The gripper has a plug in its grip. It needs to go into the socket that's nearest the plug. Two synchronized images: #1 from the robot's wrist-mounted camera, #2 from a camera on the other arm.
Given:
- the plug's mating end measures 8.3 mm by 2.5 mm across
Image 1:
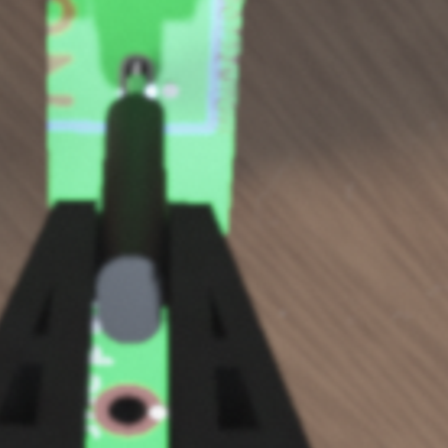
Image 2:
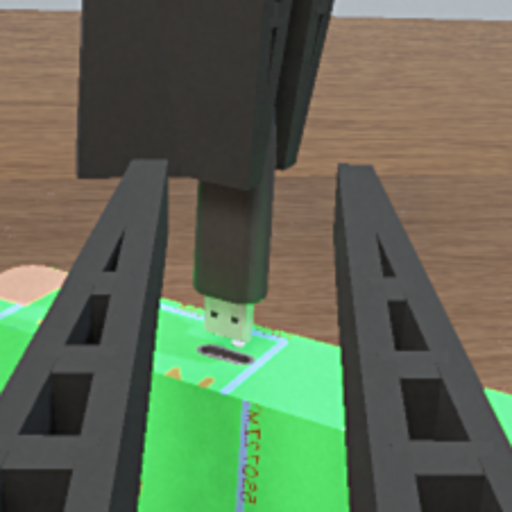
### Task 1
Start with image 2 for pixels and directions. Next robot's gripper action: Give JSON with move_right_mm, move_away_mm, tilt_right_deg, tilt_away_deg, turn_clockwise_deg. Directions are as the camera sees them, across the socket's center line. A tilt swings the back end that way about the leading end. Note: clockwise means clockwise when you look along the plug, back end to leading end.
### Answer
{"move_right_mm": -0.1, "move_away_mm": 0.0, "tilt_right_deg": 0, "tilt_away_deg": 0, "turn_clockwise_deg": 0}
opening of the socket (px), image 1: (136, 88)
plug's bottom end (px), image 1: (136, 103)
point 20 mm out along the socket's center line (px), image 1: (133, 181)
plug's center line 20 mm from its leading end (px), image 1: (133, 199)
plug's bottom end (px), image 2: (227, 334)
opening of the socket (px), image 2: (225, 354)
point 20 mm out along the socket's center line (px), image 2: (232, 233)
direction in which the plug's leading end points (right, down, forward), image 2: [-0.06, 0.99, 0.14]
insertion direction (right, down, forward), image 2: [-0.06, 0.99, 0.14]
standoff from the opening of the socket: 3.4 mm
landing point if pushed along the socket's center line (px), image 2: (226, 354)
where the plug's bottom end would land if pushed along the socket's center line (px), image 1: (136, 88)
